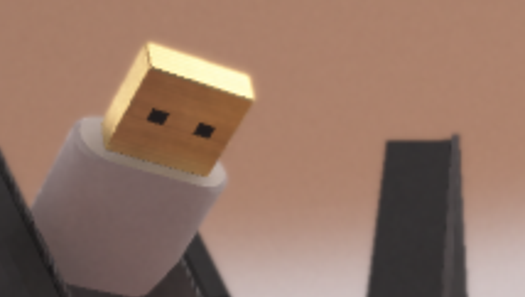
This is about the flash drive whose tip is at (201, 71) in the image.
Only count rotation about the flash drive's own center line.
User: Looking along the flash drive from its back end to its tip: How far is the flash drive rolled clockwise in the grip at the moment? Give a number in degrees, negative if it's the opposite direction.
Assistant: -26.6
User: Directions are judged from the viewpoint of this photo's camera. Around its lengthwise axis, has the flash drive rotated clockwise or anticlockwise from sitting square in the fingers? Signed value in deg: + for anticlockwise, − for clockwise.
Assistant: -26.6
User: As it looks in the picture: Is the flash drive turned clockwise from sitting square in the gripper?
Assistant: yes
